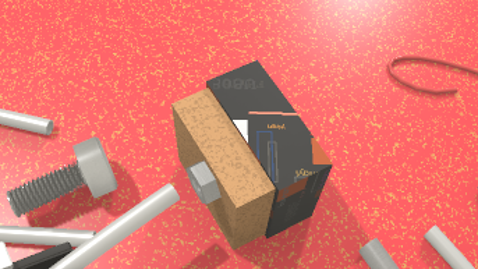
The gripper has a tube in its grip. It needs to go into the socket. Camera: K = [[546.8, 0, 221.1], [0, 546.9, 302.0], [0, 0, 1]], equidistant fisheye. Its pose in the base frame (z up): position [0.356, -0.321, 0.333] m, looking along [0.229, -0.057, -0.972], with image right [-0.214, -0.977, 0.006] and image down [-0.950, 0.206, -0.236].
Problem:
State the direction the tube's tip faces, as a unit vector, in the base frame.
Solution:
[0.43, -0.90, -0.01]

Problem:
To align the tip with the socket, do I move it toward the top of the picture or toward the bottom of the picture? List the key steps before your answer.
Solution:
Tip at (173, 191), socket at (196, 186)
Gap along the axis ≈ 12.3 mm
Pushed straight in, it lands at (193, 181)
Its miss has a component of 5.0 px toward the top of the picture
Scale that way ≈ 1.75 px/mm
Offset = 5.0 / 1.75 = 2.9 mm
So: Down

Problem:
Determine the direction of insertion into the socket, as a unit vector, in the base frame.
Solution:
[0.28, -0.96, 0.00]

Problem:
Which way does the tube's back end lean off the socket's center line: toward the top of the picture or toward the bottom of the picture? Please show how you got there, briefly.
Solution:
Tip at (173, 191)
50 mm back along its center line: (101, 242)
If it were straight, that would be at (94, 232)
The difference has a component of 12.4 px toward the bottom of the picture
At about 1.79 px/mm, that's 12.4 / 1.79 = 6.9 mm
Its back end leans asin(6.9 / 50) = 8° that way, so its tip points toward the top of the picture
So: Down
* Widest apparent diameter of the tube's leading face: 20 px
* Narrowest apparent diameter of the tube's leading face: 4 px
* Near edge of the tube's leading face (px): (175, 190)
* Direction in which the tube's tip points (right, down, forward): [0.79, -0.59, 0.16]
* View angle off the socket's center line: 80°
